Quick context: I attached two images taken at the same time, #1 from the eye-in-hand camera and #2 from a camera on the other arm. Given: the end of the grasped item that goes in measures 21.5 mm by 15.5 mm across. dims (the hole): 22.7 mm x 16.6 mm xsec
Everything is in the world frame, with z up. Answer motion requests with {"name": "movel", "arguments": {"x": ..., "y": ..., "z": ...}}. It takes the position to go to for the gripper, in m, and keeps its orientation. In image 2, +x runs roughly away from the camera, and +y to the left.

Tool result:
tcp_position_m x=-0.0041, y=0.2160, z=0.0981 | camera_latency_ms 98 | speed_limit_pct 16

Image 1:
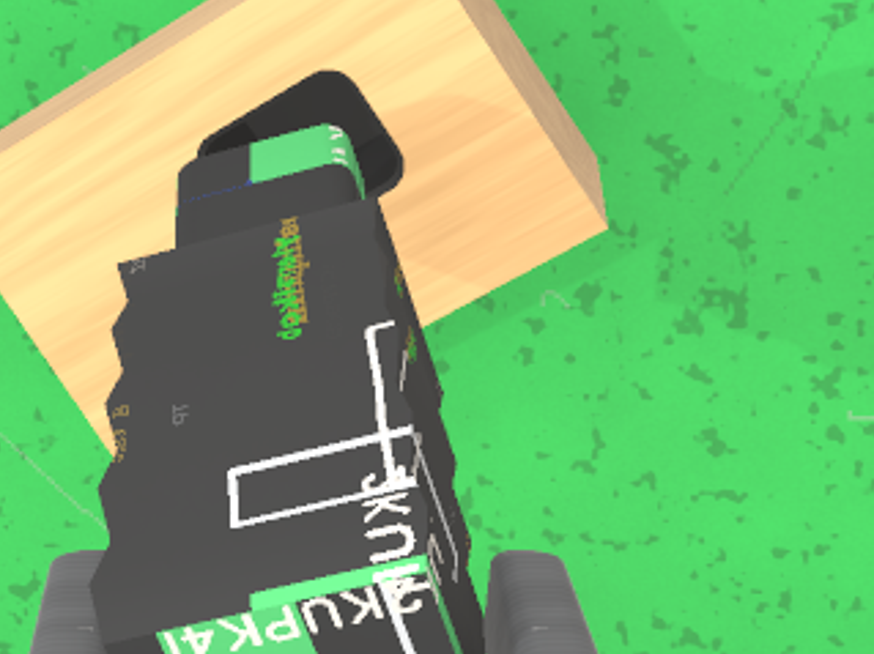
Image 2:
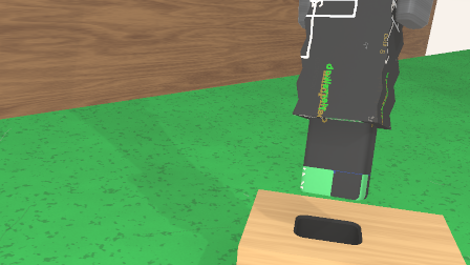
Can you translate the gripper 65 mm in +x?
{"name": "movel", "arguments": {"x": 0.0609, "y": 0.2160, "z": 0.0981}}

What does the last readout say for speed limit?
16%
